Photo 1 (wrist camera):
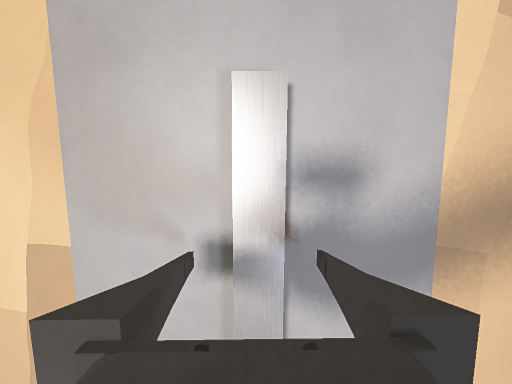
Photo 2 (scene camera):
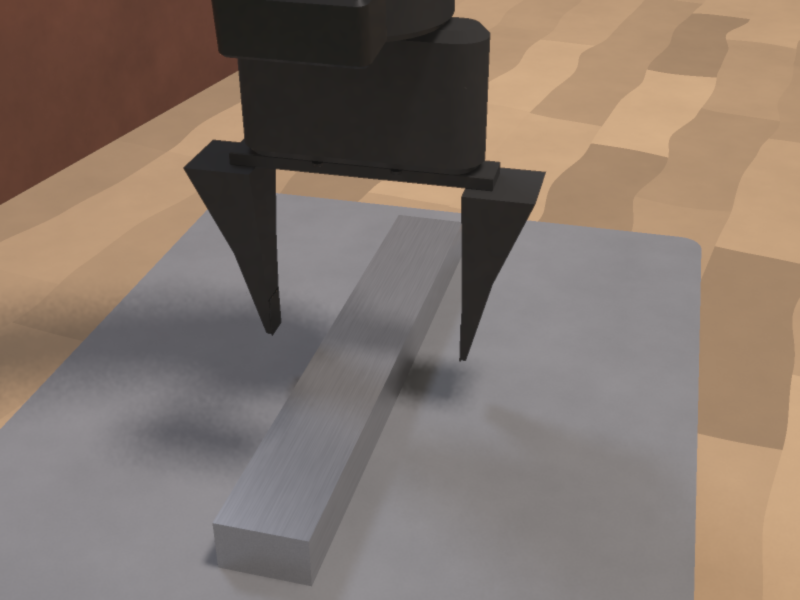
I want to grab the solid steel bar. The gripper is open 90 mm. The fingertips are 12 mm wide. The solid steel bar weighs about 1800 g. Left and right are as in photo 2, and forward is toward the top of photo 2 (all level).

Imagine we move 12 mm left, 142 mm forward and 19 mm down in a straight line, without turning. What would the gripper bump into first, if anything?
The solid steel bar
